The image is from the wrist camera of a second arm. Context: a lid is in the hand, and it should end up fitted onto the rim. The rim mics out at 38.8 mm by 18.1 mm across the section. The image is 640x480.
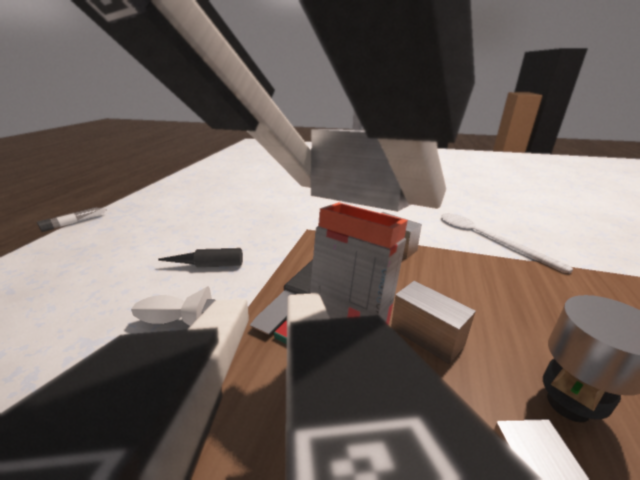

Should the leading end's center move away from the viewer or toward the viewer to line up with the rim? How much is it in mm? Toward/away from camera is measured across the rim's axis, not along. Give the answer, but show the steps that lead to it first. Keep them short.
Leading end at [362, 199], rim at [363, 213]
Gap along the axis ≈ 9.0 mm
Pushed straight on, it lands at [360, 218]
Its miss has a component of 4.5 px toward the viewer
Scale that way ≈ 0.61 px/mm
Offset = 4.5 / 0.61 = 7.4 mm
=> 7.4 mm away

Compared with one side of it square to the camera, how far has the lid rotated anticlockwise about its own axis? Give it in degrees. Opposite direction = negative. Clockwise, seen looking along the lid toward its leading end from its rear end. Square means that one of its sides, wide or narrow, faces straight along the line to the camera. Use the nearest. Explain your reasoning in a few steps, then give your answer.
Across its leading end, its midline runs from [323, 192] to [408, 207]
Square to the camera, that would run from [316, 196] to [411, 202]
So it's rolled about 27° clockwise
=> -27

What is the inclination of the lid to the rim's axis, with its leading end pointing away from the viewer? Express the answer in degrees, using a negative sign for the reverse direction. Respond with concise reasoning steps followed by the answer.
If it were straight, the lid would be seen about 76° from end-on
It's seen about 78° from end-on
Its rear end leans 78 - 76 = 2° away from the viewer, so its leading end points toward the viewer
=> -2

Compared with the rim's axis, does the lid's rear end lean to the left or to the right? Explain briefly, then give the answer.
Leading end at [362, 199]
20 mm back along its center line: [366, 153]
If it were straight, that would be at [369, 154]
The difference has a component of 2.9 px to the left
At about 2.34 px/mm, that's 2.9 / 2.34 = 1.2 mm
Its rear end leans asin(1.2 / 20) = 3° that way, so its leading end points to the right
=> left

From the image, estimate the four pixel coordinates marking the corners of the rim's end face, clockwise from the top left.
[319, 208], [338, 202], [407, 219], [393, 228]

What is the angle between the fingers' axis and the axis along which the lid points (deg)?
53

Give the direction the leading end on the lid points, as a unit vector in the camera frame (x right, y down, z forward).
[-0.03, 0.94, 0.34]
